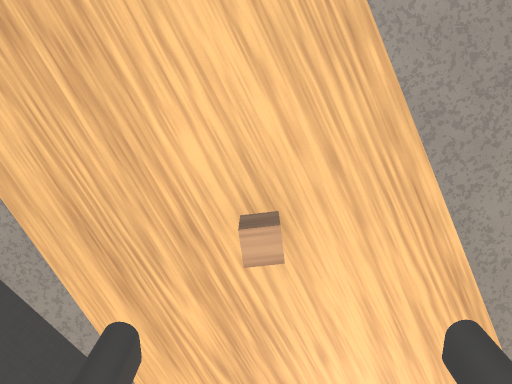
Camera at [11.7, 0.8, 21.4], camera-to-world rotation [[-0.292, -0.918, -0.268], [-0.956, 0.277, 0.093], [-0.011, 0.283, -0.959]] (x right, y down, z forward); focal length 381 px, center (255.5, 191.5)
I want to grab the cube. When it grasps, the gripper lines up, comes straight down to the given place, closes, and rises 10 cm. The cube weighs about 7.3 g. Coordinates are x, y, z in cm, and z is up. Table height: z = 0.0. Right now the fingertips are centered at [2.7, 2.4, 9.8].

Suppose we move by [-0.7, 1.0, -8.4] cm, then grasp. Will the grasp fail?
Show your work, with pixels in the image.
Open fingertips: [173, 261] and [359, 260]
Their height above the table: 1.4 cm
Way in: clear.
The fingers overlap it by 0.9 cm from their tips.
Width at the pads: 2.2 cm
Once gripped, the pads press on it head-on.
Weight: about 7.3 g
Center of mass: [261, 238], 0.9 cm horizontally from the middle of where it's gripped
The pads can hold that.
Answer: No.
